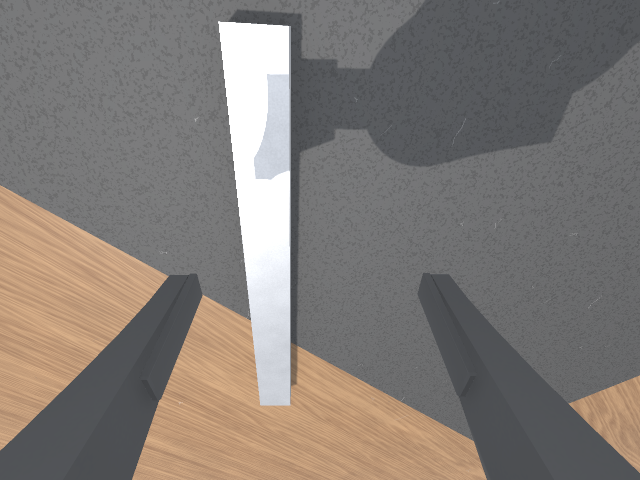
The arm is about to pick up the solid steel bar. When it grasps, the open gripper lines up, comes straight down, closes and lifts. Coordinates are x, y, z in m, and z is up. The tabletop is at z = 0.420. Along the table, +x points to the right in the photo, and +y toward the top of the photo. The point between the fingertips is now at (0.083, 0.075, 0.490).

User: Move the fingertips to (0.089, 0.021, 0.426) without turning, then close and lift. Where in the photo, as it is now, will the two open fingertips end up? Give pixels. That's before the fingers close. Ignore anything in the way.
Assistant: (265, 276) and (382, 276)

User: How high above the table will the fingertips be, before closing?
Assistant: 0.006 m

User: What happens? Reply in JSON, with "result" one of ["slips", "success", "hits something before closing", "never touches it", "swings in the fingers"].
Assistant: {"result": "hits something before closing"}
